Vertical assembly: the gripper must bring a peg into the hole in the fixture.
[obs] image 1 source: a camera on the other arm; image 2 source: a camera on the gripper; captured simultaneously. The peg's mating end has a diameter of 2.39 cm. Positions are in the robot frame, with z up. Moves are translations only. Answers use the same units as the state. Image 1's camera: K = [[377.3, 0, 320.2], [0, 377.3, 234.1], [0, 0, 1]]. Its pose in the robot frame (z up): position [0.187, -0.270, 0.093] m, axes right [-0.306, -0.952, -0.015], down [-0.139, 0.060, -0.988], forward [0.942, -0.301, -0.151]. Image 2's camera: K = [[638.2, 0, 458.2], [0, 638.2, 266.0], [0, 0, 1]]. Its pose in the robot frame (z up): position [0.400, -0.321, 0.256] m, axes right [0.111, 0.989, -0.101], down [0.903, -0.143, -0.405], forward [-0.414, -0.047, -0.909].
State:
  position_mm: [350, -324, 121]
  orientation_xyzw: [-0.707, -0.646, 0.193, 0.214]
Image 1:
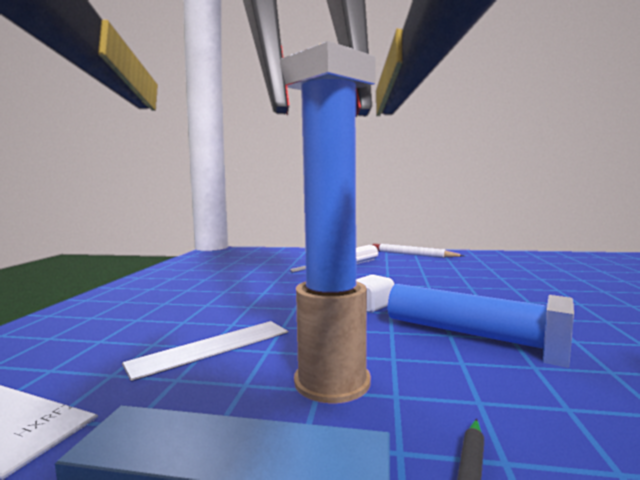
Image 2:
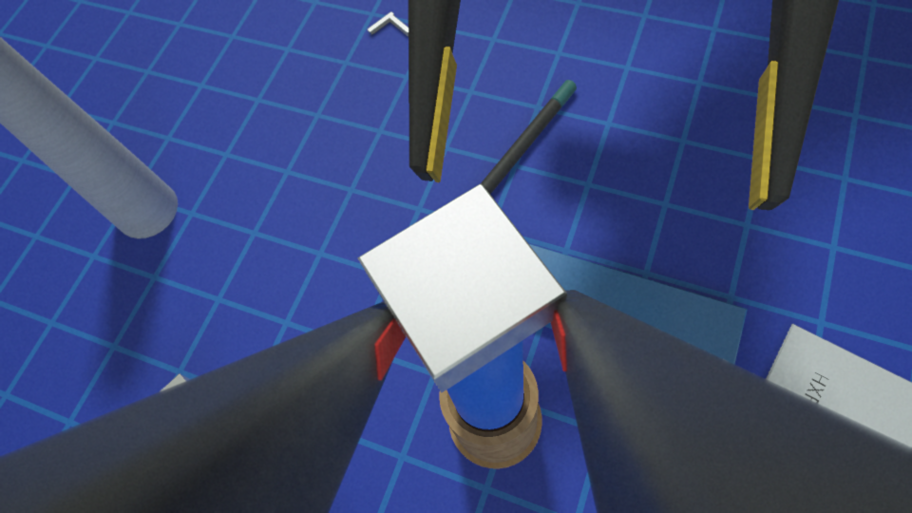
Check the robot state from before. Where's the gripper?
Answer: [350, -324, 121]

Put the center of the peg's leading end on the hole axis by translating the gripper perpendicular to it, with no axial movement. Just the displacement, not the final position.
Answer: [0, 0, 0]

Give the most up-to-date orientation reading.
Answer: [-0.707, -0.646, 0.193, 0.214]
